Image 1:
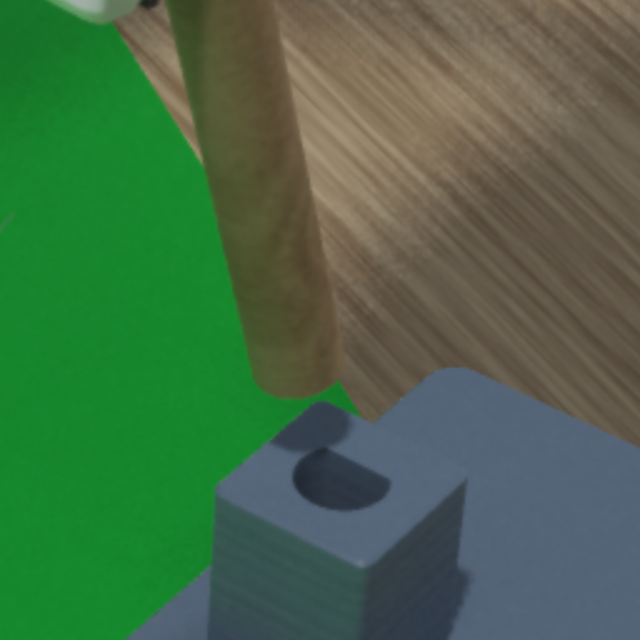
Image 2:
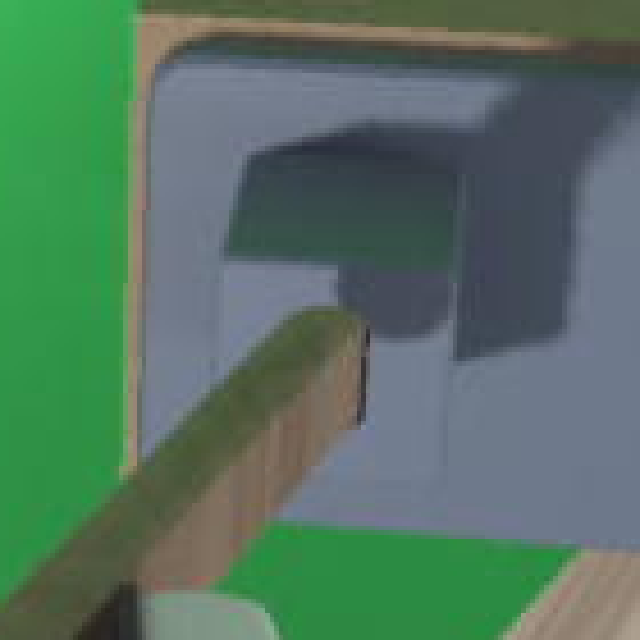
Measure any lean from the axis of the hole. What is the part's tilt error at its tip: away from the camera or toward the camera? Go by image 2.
The tip is off by 4° away from the camera.
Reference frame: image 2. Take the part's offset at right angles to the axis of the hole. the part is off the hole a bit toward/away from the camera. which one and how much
toward, 5.4 mm
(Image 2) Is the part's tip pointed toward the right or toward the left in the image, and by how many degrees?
Toward the right, 13°
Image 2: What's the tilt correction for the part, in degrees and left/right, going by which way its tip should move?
13° left
